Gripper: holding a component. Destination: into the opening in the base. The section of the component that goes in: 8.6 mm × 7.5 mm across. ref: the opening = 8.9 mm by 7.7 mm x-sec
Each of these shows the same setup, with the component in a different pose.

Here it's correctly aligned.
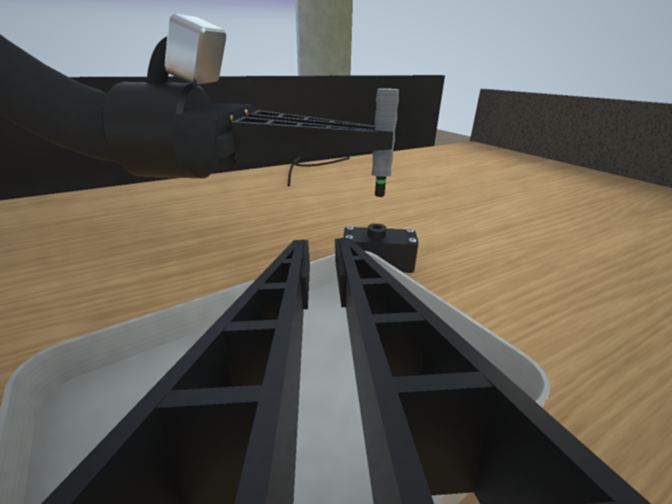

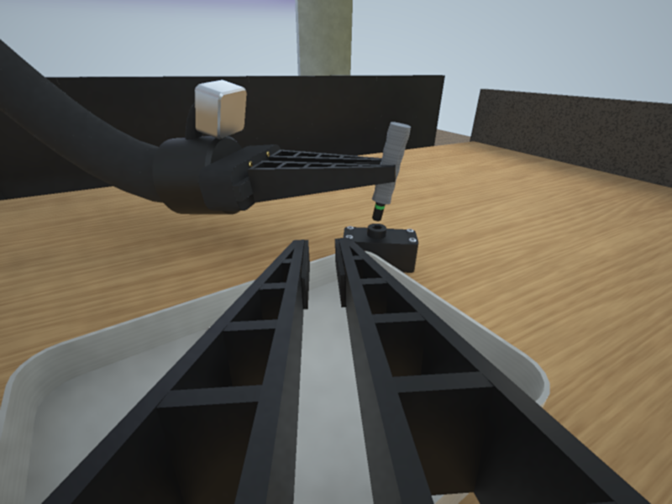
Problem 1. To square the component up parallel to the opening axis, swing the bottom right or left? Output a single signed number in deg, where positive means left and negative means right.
-8.8
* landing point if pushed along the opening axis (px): (375, 226)

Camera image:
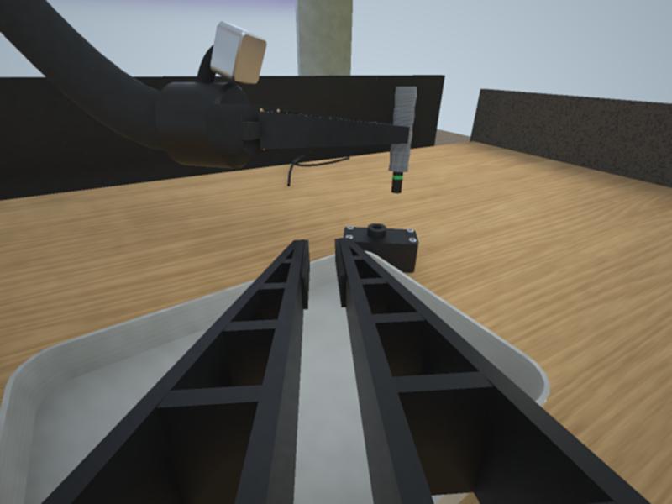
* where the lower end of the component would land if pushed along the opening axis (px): (392, 225)

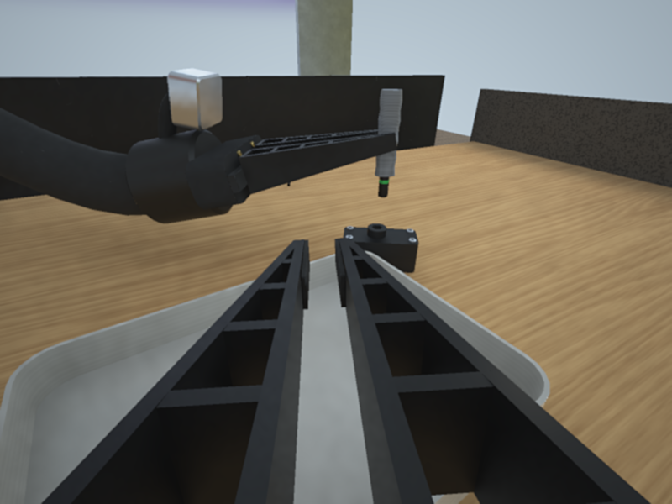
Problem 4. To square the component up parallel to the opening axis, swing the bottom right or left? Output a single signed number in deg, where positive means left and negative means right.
0.0
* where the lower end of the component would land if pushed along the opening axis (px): (380, 227)

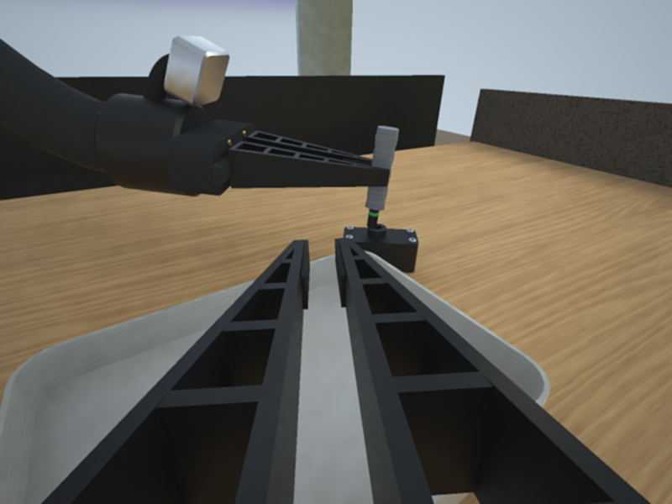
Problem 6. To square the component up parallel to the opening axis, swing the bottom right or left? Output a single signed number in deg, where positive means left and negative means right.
-5.0
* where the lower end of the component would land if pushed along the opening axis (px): (371, 232)

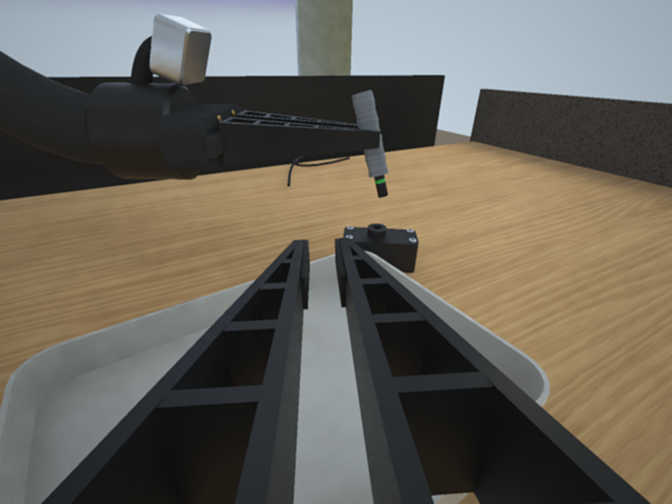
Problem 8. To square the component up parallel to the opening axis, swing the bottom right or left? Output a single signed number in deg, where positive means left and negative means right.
16.3
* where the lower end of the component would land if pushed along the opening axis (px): (380, 228)

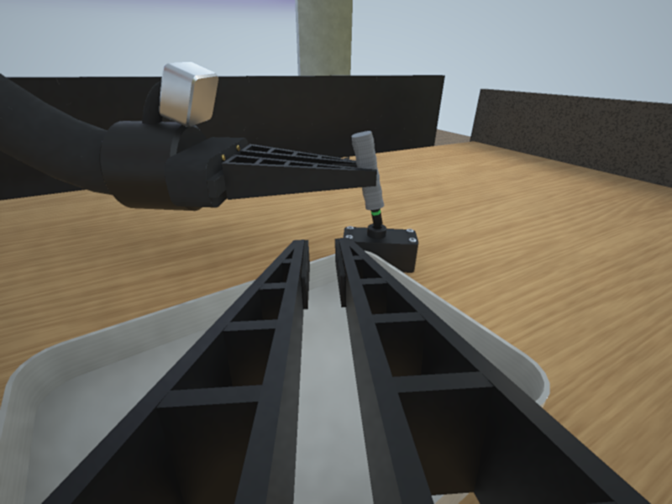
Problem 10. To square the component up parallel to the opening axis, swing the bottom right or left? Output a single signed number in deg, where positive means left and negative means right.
12.9
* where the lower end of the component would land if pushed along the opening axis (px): (378, 225)
